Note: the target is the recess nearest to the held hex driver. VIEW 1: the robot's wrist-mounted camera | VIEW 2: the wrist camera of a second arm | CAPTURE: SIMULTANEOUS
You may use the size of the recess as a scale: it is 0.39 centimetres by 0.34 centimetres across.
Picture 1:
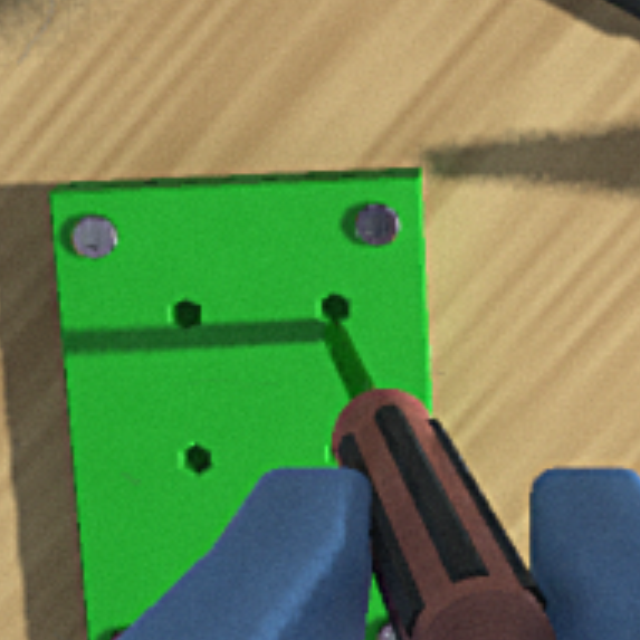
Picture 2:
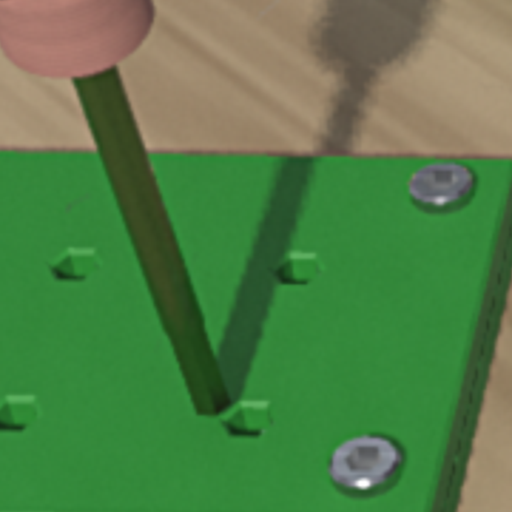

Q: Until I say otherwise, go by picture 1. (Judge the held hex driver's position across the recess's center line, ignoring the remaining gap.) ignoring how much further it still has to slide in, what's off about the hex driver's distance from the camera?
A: it's too far
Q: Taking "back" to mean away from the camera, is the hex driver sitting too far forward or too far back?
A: too far back
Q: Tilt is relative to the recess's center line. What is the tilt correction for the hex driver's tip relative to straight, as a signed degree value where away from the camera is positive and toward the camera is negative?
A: -3°
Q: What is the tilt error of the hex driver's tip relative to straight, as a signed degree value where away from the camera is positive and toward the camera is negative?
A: +3°
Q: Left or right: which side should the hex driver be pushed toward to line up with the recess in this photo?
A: left
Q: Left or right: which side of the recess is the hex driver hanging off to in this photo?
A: right
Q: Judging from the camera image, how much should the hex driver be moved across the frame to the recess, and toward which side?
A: 0.8 mm toward the left
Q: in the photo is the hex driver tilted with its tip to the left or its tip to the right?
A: left
